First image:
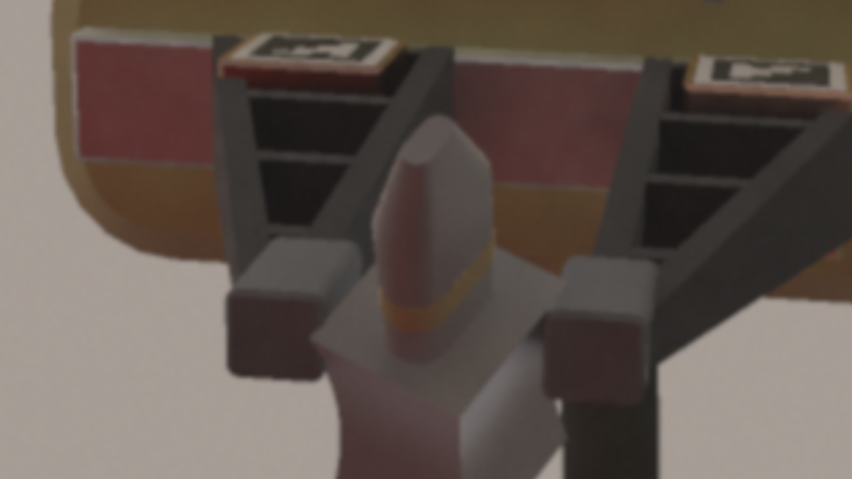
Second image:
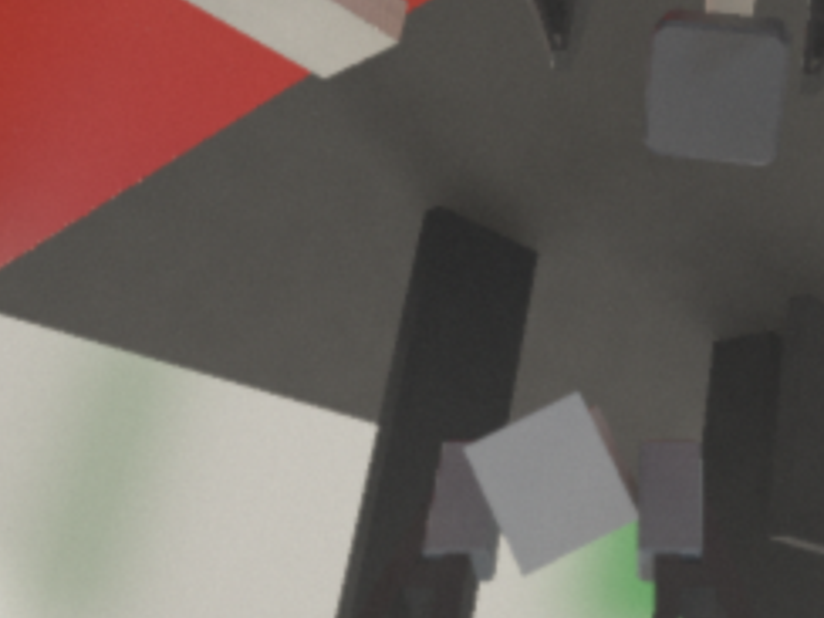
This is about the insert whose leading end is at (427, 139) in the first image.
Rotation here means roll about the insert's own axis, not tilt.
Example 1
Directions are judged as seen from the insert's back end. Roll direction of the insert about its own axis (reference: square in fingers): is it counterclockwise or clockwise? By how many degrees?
26 deg counterclockwise
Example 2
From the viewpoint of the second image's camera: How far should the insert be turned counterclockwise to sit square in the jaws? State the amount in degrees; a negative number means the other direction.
-26
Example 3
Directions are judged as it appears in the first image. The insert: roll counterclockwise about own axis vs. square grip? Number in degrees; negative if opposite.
-26
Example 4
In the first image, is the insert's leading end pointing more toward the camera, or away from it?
Toward
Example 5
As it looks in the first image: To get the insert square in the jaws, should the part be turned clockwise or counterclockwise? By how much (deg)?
26 deg counterclockwise
